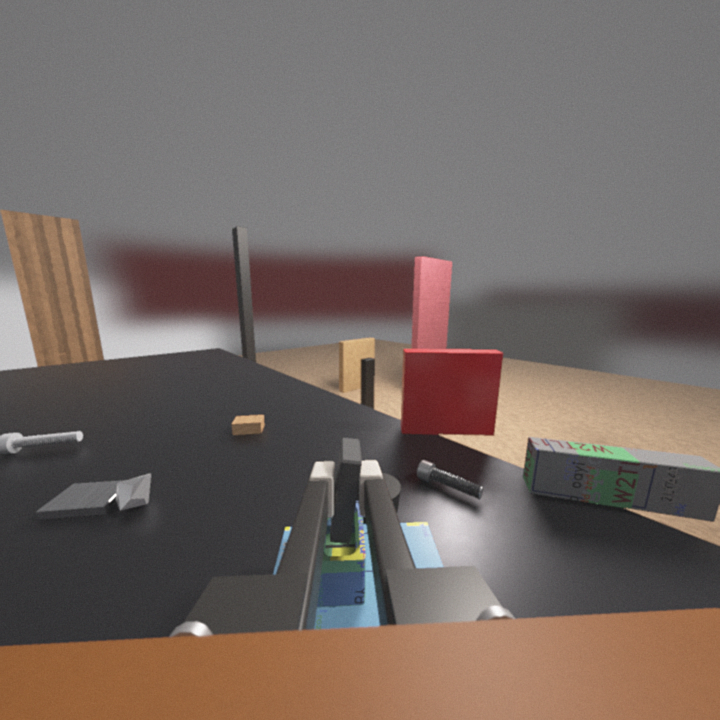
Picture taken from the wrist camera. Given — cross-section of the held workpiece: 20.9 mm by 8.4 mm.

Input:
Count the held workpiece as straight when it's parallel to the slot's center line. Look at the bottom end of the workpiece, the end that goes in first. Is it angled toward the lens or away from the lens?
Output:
toward

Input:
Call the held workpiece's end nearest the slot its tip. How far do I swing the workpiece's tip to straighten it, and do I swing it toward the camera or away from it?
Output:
2°, away from the camera

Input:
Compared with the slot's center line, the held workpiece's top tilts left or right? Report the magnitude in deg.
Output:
Right, 8°

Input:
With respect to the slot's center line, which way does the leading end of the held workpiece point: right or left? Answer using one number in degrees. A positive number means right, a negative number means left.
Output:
-8

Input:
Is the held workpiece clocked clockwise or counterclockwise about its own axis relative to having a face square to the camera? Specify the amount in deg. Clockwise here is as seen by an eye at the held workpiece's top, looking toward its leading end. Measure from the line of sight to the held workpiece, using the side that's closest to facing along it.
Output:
Counterclockwise, 5°

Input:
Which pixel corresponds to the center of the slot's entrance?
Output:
[340, 527]

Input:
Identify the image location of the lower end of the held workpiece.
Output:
[340, 525]

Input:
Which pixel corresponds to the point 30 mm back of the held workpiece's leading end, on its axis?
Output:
[349, 463]

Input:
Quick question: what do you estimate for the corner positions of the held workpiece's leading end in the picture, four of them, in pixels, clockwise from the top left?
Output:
[333, 510], [347, 511], [348, 543], [331, 542]

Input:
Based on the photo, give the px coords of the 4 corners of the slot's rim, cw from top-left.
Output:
[327, 507], [354, 506], [356, 551], [323, 553]

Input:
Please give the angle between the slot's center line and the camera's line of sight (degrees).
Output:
48°

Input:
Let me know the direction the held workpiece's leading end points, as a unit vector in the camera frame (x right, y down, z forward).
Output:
[-0.14, 0.98, 0.16]

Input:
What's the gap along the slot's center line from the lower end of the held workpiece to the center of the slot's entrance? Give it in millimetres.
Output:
1 mm

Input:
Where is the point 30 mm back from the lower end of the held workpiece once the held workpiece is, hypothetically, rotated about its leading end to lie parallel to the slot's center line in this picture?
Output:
[339, 464]

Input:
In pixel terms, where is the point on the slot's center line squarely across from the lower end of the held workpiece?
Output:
[340, 525]

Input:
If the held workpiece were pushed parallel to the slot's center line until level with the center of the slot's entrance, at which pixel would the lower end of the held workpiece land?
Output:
[340, 527]
